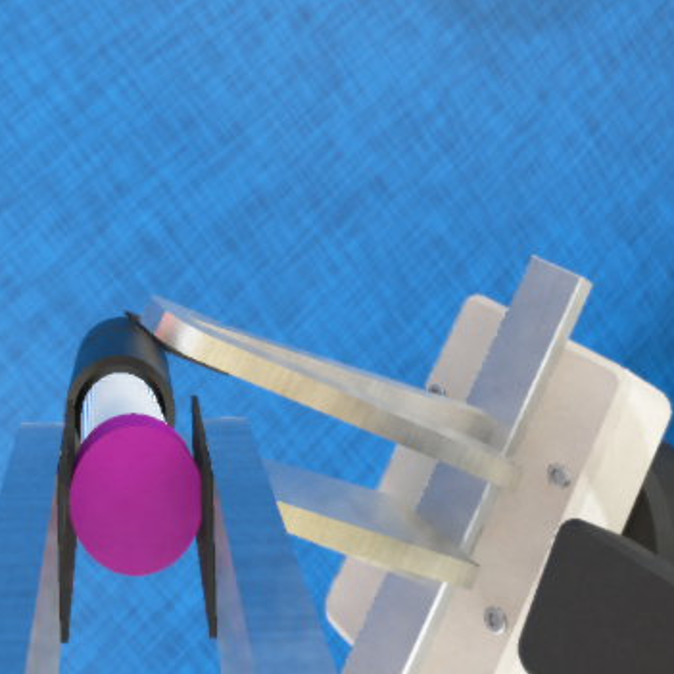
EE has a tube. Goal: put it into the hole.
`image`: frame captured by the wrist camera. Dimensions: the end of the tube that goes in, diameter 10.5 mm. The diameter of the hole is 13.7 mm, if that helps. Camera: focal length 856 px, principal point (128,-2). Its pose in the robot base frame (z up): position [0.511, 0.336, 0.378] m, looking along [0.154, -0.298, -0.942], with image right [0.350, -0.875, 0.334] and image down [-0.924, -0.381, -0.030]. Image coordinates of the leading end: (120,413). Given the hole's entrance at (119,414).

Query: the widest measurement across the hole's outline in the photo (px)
99 px
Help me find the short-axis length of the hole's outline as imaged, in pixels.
92 px
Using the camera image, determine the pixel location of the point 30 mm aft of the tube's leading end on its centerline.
(131,474)
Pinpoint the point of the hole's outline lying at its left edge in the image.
(73,412)
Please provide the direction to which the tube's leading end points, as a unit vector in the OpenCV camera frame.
[-0.05, 0.26, 0.97]
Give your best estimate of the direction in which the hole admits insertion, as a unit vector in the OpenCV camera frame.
[0.00, 0.16, 0.99]
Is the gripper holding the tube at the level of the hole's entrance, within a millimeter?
No
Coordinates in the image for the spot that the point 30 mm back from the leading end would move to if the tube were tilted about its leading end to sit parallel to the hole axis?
(116,505)
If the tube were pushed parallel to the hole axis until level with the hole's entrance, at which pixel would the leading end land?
(120,392)
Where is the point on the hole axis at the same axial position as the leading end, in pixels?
(119,436)
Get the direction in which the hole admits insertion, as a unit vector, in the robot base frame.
[0.00, -0.36, -0.93]
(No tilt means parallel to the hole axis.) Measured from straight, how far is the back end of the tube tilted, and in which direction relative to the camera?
6°, toward the camera
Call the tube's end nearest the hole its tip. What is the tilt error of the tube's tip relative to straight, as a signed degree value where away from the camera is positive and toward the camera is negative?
+6°
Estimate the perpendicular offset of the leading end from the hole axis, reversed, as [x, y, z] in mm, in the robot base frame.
[-2.9, -0.9, 0.3]
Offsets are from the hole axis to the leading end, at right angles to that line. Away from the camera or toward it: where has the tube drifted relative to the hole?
Toward it
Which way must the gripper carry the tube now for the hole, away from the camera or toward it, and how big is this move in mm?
Away from the camera, 3 mm.
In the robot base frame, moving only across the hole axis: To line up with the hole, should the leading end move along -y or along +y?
-y
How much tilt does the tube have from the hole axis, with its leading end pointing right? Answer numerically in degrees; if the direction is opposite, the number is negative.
-3
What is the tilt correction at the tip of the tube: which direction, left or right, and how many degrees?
Right, 3°
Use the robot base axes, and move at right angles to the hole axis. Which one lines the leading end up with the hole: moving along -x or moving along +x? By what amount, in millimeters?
-x, 3 mm
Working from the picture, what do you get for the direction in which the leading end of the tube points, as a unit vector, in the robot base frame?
[-0.11, -0.34, -0.93]
